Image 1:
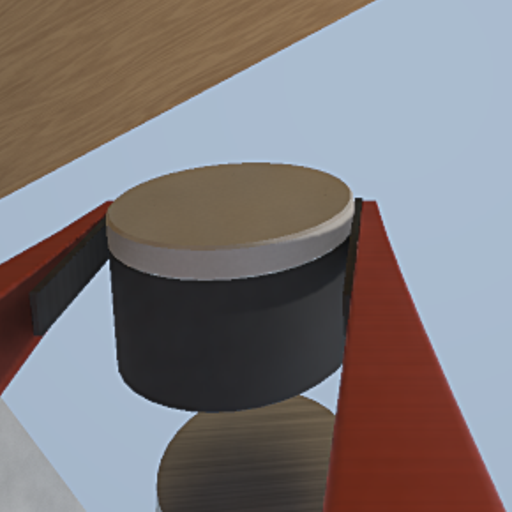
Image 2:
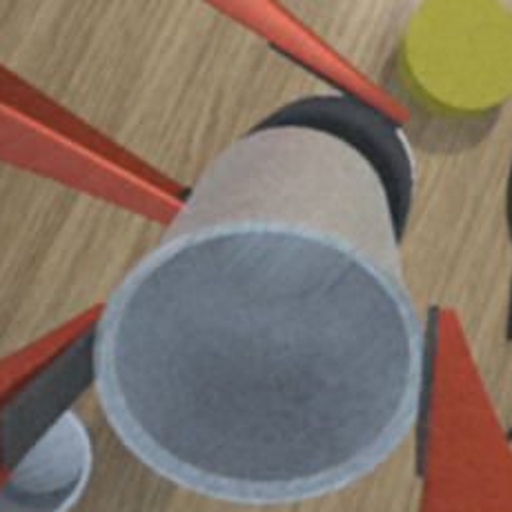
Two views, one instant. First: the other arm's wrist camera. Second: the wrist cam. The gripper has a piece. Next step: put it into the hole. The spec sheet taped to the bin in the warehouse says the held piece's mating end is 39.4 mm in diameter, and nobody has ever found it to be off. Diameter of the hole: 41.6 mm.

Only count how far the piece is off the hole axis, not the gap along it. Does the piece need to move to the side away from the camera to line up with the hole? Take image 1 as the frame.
Yes

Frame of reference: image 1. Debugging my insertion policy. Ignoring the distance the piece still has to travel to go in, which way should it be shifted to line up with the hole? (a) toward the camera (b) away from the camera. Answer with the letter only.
b

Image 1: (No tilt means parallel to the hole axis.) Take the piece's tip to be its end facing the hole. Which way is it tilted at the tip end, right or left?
right

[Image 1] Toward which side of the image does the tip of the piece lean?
Right

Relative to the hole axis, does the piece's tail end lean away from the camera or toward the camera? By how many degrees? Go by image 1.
away, 10 deg

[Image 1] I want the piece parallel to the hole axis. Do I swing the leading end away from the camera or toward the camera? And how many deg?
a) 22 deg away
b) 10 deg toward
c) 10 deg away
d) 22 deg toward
c

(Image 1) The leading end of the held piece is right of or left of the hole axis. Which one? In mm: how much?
right, 2.8 mm

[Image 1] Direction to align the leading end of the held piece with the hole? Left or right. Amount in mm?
left, 2.8 mm
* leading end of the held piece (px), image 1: (259, 464)
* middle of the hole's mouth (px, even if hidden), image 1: (240, 339)
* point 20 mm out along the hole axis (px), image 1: (244, 431)
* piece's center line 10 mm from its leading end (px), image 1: (259, 501)
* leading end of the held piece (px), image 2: (292, 217)
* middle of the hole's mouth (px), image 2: (312, 203)
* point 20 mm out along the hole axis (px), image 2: (297, 226)
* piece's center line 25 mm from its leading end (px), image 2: (281, 274)
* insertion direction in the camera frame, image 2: [0.02, -0.21, 0.98]
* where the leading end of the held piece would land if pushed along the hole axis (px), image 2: (313, 187)
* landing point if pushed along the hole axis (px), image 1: (255, 344)

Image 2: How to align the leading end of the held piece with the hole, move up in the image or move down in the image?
down

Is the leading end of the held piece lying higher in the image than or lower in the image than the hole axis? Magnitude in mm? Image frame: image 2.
higher, 3.7 mm
